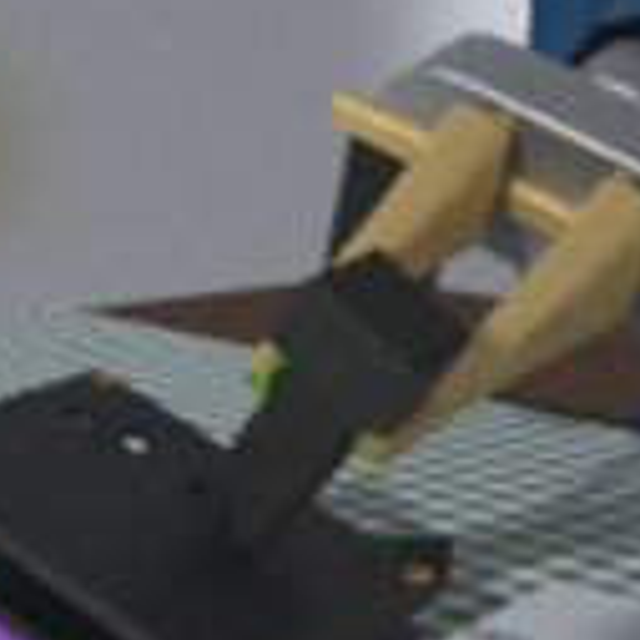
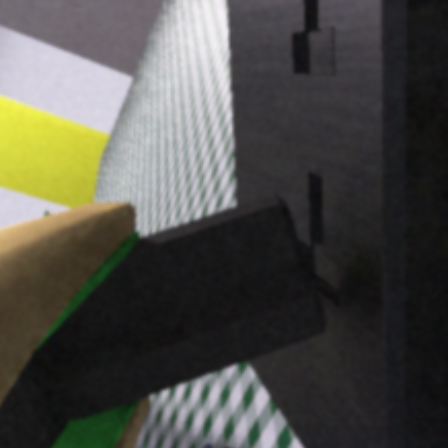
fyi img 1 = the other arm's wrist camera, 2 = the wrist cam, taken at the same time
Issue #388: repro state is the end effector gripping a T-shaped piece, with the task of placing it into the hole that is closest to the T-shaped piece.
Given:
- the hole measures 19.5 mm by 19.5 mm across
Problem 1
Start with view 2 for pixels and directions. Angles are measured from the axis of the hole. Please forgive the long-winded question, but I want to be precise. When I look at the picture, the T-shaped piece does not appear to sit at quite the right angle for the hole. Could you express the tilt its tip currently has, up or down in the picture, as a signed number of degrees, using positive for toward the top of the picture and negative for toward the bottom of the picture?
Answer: +12°
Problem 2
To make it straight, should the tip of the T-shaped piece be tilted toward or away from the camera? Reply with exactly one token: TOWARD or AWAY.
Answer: AWAY
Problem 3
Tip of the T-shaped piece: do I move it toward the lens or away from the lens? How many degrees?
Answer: Away from the lens, 14°
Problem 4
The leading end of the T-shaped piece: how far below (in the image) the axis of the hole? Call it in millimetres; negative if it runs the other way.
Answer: 2.7
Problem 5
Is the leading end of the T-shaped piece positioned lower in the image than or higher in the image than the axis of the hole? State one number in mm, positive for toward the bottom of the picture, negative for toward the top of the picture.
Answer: 2.7
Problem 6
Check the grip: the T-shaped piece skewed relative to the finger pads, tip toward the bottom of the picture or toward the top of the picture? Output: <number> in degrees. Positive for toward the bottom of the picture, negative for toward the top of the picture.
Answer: -16
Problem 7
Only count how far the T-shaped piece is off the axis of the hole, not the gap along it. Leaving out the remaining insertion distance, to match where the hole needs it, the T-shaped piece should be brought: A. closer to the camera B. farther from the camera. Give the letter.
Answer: B
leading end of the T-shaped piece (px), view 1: (250, 495)
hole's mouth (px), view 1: (229, 509)
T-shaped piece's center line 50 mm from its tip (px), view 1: (372, 336)
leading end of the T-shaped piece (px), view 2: (301, 252)
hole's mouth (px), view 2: (316, 233)
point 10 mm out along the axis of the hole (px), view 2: (256, 240)
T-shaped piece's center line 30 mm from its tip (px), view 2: (114, 316)
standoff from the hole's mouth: 3.7 mm
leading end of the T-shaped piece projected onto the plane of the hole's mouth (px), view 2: (324, 249)
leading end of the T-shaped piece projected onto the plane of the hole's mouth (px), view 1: (244, 509)
